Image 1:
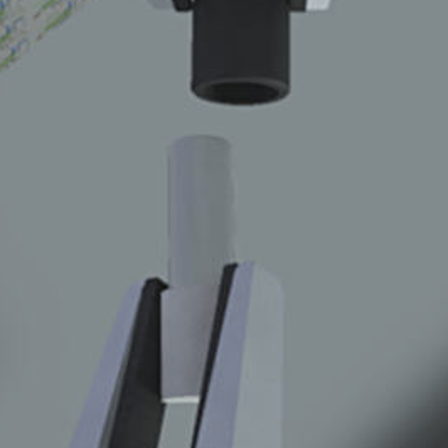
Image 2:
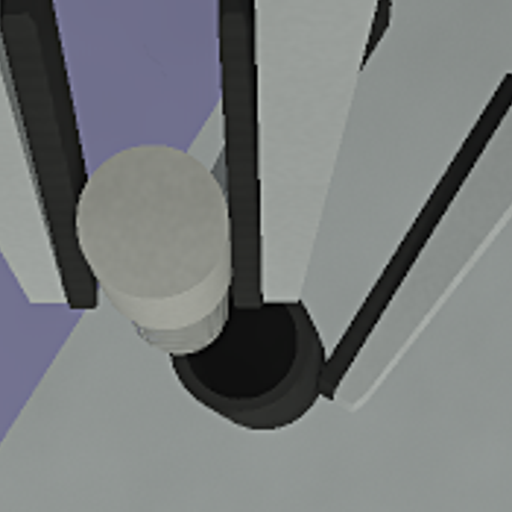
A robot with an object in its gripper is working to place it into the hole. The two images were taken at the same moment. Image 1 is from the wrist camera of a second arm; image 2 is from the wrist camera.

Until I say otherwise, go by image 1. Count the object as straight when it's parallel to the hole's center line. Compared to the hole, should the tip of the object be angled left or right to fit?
Right.

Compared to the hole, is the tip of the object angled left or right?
Left.

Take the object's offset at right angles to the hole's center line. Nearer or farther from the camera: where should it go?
nearer

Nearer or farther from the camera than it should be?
farther

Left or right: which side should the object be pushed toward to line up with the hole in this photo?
right

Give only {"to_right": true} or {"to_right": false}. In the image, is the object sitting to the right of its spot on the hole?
{"to_right": false}

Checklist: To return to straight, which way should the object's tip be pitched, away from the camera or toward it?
The tip should be pitched 4.7° toward the camera.

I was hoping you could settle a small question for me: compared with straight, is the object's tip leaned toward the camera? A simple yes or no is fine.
No
